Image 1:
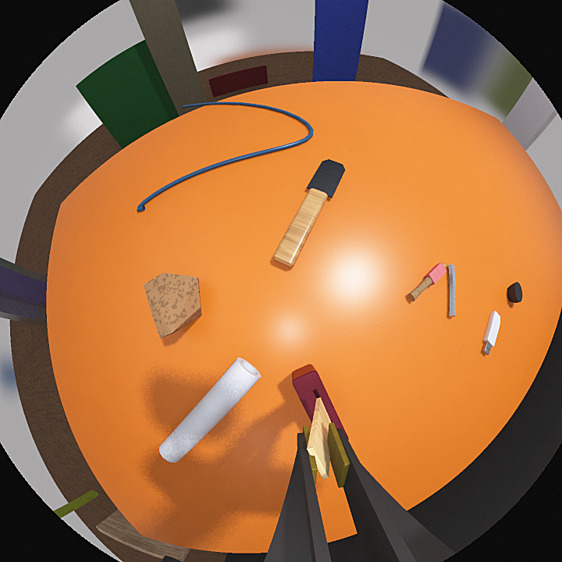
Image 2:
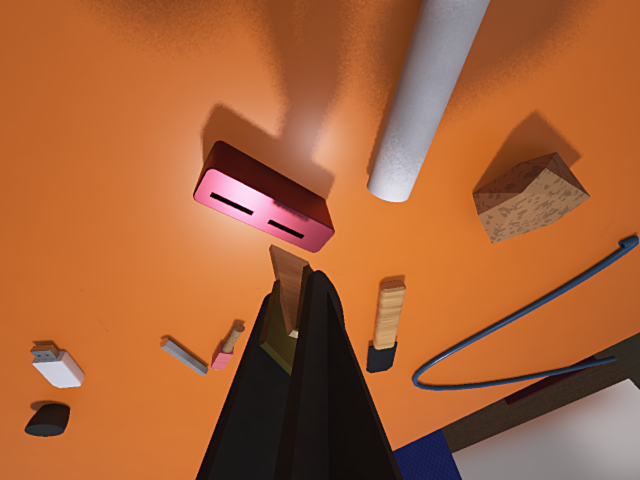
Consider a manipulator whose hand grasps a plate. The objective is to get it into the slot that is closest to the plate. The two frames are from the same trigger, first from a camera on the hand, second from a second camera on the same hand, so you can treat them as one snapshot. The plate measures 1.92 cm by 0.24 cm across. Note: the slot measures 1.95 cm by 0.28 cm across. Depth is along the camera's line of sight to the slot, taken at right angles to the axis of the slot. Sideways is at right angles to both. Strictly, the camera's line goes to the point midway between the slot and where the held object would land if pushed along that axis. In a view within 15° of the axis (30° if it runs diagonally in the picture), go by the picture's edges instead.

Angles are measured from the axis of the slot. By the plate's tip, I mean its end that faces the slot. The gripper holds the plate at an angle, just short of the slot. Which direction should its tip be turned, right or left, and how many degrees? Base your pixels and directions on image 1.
Left, 12 degrees

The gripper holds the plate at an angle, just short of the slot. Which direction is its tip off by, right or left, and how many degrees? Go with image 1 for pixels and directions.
Right, 12 degrees

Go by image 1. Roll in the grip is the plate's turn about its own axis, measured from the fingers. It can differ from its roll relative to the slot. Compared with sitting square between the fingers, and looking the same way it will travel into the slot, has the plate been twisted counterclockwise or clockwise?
counterclockwise

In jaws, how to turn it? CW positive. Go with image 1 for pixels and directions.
+21°

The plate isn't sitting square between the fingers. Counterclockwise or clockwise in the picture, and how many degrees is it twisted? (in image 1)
Counterclockwise, 21°
